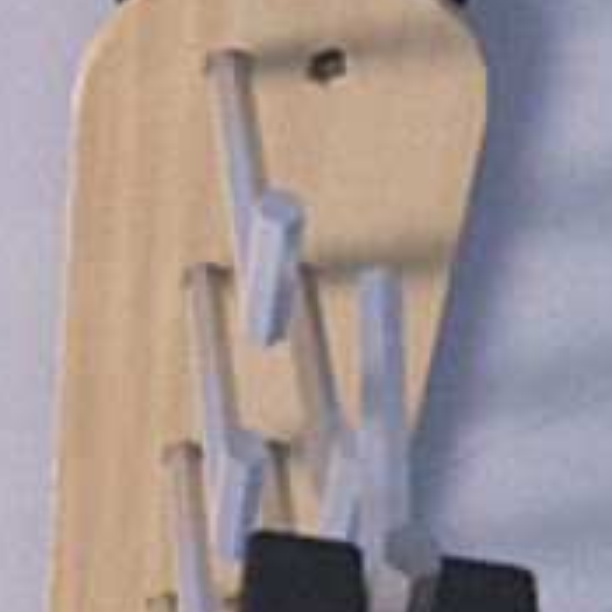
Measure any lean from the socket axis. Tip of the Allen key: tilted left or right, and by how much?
Right by 9°

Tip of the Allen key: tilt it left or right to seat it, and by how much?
Left by 9°

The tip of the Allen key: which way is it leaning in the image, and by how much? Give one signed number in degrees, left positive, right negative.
-9°

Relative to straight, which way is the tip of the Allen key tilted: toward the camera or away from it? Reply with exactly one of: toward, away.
away

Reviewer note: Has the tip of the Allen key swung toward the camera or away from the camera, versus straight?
The tip has swung 5° away from the camera.
